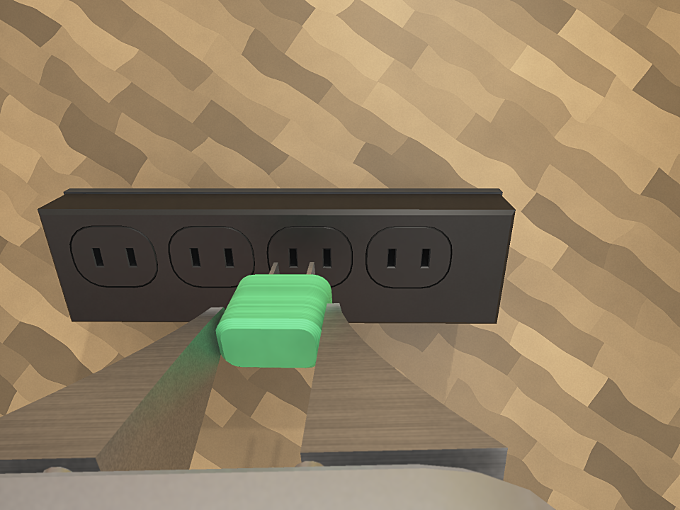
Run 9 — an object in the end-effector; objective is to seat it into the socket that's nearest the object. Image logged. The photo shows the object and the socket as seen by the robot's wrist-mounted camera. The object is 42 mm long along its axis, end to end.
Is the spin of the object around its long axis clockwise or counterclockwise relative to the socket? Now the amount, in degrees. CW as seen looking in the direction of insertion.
3° counterclockwise
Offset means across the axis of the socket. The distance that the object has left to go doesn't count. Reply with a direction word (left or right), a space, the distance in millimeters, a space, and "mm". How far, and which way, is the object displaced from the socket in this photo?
left 4.4 mm
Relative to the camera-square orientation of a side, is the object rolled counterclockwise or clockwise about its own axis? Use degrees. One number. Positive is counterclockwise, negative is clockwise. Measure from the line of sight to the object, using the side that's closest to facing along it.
21
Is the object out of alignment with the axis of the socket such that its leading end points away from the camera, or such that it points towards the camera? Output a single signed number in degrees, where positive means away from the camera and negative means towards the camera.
-4
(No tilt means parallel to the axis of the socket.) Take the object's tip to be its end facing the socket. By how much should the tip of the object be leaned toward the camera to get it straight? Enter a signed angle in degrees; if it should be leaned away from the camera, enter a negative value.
-4°
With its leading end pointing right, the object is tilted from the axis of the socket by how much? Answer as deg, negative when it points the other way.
3
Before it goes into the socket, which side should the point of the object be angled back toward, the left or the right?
It should be angled back toward the left.
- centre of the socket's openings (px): (309, 258)
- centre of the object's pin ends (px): (294, 269)
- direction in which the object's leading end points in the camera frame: [0.08, -0.48, 0.87]
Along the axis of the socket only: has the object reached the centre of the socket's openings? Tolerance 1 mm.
no
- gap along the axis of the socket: 11.6 mm
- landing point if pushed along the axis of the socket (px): (298, 255)
